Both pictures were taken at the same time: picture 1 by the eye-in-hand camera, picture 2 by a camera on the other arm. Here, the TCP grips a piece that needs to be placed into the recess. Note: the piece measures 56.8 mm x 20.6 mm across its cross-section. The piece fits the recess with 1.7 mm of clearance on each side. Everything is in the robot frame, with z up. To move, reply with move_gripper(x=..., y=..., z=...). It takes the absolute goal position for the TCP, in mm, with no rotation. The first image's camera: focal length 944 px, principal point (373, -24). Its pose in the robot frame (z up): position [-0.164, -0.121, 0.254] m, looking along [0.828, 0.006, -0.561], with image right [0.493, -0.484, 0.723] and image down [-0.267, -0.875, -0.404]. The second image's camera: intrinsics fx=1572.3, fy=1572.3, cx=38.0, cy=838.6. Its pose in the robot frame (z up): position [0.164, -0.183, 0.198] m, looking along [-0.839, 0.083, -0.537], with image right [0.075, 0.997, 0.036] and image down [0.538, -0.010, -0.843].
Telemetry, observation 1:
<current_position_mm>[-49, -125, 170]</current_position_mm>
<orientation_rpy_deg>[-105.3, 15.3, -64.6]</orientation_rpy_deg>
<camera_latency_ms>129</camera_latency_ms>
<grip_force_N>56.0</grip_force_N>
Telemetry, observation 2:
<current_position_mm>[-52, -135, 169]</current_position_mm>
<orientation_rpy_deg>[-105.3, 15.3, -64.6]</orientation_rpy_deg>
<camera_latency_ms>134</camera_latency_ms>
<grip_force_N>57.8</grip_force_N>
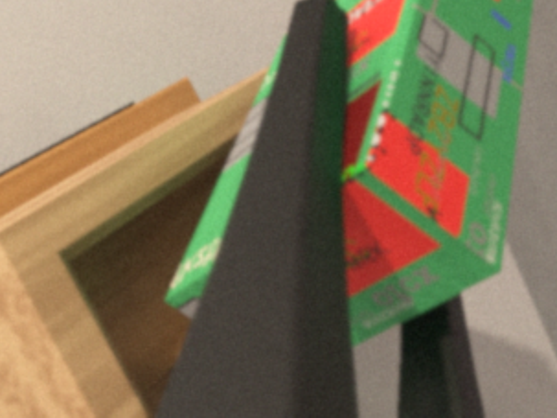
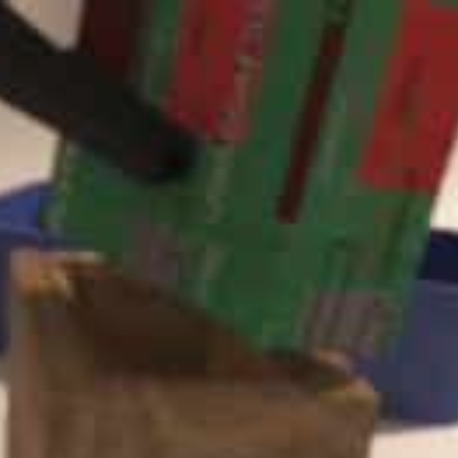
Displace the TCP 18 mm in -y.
move_gripper(x=-52, y=-153, z=169)
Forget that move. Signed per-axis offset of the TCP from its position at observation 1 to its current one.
[-3, -10, -1]
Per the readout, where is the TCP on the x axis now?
-52
